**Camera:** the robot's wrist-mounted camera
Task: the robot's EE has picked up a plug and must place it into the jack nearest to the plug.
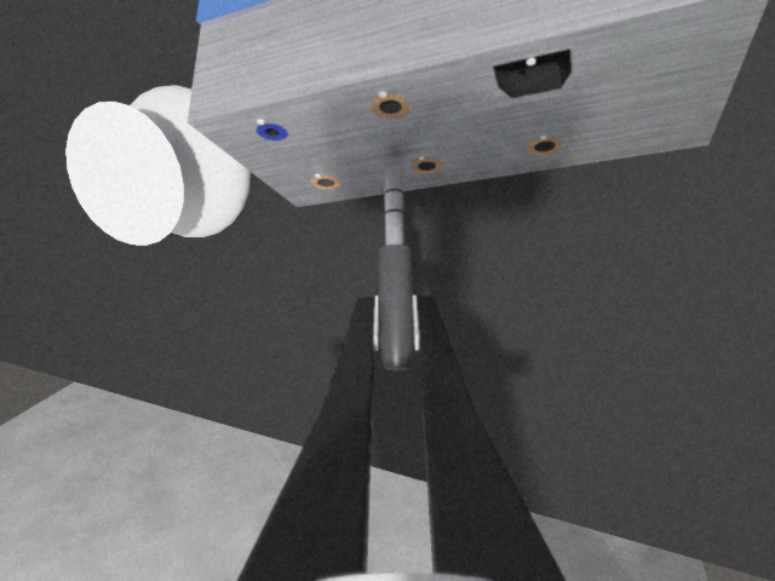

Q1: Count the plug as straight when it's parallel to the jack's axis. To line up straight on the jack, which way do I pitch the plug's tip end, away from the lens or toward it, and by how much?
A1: Toward the lens, 2°
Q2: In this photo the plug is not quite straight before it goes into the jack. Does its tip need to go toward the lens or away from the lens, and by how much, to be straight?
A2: Toward the lens, 2°
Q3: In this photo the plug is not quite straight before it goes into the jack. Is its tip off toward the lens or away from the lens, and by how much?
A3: Away from the lens, 2°
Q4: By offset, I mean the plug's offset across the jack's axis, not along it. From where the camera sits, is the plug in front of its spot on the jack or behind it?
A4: in front
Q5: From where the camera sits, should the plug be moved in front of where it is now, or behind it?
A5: behind
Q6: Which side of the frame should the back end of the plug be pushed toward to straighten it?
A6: Left
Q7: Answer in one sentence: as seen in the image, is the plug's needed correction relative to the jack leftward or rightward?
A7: Its needed correction is rightward.
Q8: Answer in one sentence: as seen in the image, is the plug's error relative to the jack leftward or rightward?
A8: Its error is leftward.
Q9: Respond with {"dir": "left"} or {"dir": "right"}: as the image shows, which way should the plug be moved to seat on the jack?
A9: {"dir": "right"}
